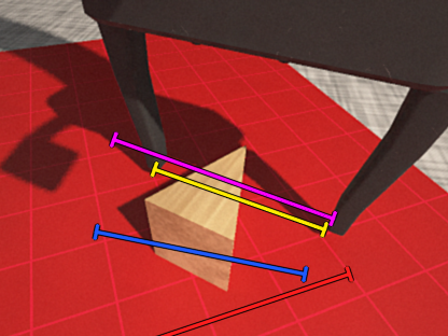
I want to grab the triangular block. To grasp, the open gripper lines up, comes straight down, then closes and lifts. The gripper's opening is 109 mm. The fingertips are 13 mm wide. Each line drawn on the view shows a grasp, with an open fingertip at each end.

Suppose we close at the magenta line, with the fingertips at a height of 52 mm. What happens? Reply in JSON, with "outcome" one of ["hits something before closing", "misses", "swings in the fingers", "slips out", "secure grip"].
{"outcome": "misses"}
